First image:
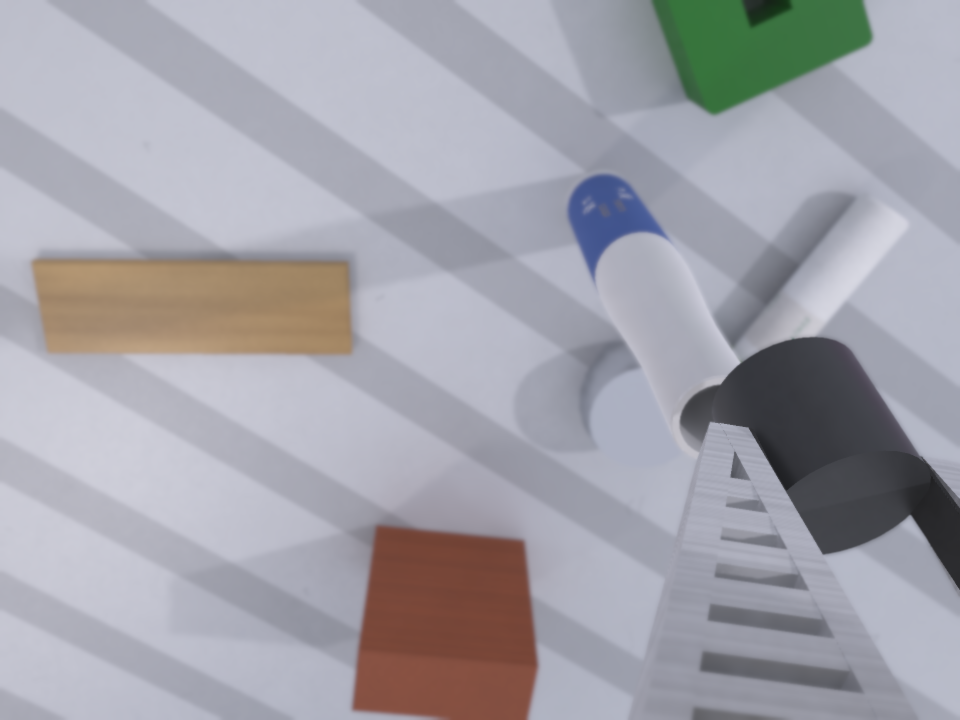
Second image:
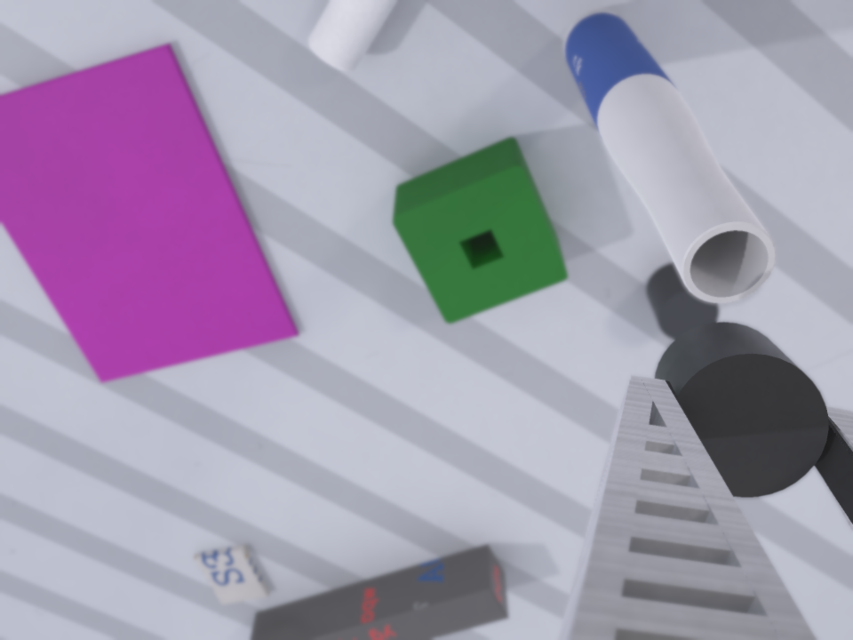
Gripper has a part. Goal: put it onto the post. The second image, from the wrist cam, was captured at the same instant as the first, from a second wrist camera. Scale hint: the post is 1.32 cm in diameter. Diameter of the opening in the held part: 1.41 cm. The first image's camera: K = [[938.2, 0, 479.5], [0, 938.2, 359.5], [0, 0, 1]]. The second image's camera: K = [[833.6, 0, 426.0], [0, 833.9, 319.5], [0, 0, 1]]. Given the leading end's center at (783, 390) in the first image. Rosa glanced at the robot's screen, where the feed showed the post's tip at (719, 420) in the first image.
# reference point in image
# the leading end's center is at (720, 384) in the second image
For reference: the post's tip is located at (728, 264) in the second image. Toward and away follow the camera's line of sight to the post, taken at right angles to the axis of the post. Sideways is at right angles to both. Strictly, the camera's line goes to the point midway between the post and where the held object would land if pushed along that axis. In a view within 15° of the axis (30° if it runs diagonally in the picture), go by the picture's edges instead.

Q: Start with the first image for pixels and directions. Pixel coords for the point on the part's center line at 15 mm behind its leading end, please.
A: (839, 491)
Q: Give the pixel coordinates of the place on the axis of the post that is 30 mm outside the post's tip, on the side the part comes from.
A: (791, 550)
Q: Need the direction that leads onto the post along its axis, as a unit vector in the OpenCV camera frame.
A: [-0.02, -0.40, 0.92]
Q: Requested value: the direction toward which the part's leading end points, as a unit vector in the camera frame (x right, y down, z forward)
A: [-0.16, -0.69, 0.71]
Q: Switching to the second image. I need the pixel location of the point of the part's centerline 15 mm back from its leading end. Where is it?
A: (744, 421)
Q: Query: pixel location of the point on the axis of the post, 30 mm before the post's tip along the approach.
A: (807, 396)
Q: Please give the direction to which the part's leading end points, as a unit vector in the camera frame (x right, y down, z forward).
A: [0.15, -0.21, 0.96]
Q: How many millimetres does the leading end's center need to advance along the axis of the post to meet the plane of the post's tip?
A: 13.6 mm
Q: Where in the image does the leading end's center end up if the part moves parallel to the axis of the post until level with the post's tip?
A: (694, 328)
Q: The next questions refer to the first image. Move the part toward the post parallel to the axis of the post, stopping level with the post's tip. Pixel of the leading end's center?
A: (750, 345)
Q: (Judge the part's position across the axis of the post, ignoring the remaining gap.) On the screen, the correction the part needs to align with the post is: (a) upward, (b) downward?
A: (b) downward
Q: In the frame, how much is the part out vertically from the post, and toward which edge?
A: 10.9 mm, toward the top edge
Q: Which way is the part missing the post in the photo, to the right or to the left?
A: It's missing it to the right.
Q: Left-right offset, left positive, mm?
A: -3.0 mm
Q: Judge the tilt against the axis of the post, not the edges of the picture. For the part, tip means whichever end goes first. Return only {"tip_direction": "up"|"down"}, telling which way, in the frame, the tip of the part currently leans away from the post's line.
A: {"tip_direction": "up"}
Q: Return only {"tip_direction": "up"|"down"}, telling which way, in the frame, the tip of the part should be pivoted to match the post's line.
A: {"tip_direction": "down"}
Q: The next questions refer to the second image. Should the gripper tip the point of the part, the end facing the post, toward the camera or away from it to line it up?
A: Toward the camera
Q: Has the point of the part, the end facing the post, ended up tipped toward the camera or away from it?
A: Away from it
